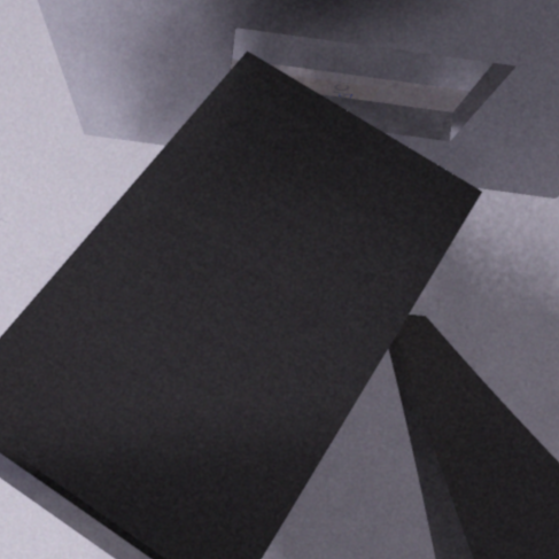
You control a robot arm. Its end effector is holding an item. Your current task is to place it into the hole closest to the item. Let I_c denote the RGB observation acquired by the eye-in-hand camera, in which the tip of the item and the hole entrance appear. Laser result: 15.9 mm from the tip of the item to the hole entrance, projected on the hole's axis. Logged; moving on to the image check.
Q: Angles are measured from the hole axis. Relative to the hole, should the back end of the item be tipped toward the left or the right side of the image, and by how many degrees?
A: Toward the right side, 23 degrees
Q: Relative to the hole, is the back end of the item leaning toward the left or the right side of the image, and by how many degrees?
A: Toward the left side, 23 degrees
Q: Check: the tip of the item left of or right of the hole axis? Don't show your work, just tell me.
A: left
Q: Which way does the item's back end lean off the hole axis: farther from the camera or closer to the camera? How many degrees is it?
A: closer, 22°
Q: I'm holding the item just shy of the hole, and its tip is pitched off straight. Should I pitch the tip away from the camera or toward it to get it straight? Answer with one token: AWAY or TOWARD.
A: TOWARD
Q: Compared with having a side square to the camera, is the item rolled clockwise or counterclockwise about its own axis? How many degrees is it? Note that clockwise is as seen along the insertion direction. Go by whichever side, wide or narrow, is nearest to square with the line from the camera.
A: counterclockwise, 6°
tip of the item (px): [338, 170]
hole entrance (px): [354, 91]
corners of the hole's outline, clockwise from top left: [234, 27], [516, 65], [449, 141], [225, 111]
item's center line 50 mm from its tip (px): [192, 372]
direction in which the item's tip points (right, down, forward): [0.55, -0.76, 0.36]
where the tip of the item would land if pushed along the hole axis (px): [348, 89]
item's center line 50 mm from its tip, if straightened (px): [306, 435]
